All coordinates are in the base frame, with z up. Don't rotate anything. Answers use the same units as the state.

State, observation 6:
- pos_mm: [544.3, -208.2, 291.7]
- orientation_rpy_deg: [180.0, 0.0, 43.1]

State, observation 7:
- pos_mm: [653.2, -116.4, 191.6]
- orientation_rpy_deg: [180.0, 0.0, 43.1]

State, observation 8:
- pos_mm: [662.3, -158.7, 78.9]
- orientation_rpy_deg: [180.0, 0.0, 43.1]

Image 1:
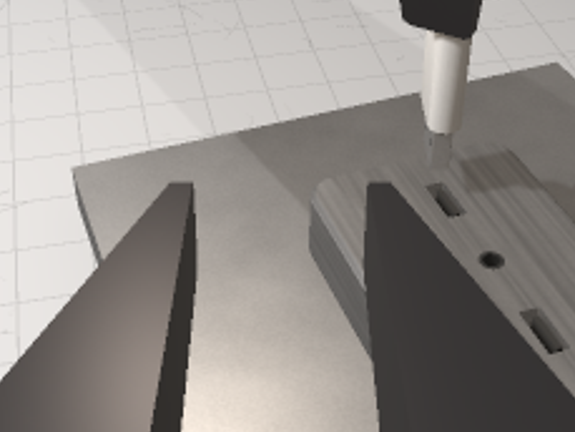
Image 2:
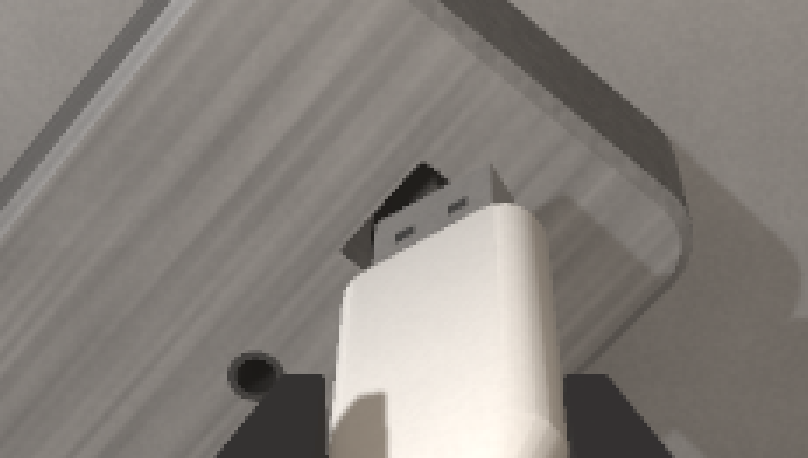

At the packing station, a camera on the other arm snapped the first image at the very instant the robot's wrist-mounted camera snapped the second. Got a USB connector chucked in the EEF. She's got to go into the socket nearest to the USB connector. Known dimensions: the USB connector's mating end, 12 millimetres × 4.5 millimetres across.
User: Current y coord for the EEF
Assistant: -158.7
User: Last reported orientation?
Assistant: [180.0, 0.0, 43.1]
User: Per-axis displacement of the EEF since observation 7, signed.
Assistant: [9.1, -42.3, -112.7]
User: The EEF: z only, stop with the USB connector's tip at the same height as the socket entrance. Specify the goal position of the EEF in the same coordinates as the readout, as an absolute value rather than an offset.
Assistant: [662.3, -158.7, 70.2]
